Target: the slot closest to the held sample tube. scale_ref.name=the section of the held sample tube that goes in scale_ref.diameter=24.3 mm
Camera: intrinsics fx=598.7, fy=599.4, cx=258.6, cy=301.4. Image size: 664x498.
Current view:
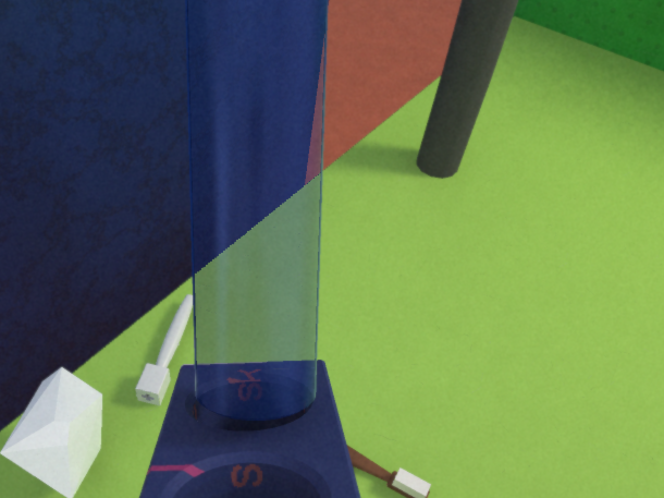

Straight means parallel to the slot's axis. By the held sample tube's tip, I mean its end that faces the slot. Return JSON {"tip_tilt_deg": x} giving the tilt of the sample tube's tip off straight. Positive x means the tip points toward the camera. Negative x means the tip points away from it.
{"tip_tilt_deg": 2}
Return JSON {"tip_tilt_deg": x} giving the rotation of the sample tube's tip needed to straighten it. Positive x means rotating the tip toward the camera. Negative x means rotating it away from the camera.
{"tip_tilt_deg": -2}
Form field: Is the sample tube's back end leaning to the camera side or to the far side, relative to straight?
The back end leans 2° to the far side.
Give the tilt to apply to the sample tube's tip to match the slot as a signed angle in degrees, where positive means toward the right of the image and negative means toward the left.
+2°
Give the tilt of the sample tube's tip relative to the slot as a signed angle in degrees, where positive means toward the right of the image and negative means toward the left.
-2°
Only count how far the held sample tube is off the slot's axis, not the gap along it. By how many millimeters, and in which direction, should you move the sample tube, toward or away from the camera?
8.7 mm away from the camera
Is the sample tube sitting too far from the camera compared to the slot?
No
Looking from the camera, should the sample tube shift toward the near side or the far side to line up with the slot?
Far side
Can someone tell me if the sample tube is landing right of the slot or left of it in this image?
It's landing right of it.
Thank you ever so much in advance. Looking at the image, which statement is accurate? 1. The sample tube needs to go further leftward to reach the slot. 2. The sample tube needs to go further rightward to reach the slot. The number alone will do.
1
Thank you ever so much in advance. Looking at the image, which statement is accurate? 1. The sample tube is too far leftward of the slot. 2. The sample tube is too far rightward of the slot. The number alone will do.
2
